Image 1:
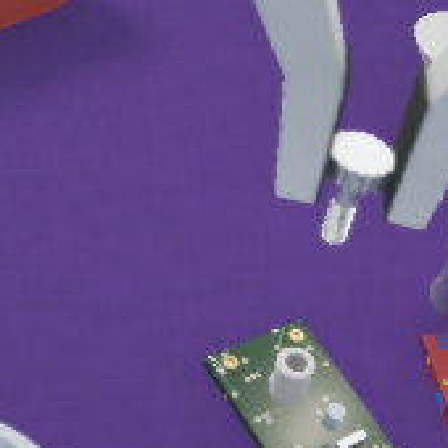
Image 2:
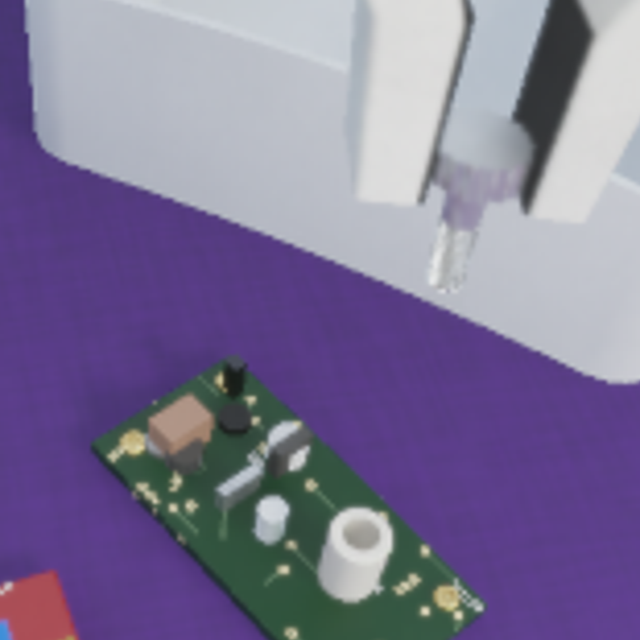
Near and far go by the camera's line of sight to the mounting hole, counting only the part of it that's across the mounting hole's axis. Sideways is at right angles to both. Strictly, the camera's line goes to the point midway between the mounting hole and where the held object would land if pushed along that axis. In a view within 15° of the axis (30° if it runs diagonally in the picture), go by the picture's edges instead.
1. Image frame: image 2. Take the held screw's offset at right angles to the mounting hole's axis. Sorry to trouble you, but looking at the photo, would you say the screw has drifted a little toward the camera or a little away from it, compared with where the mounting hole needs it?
away
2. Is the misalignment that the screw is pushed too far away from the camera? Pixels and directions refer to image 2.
Yes
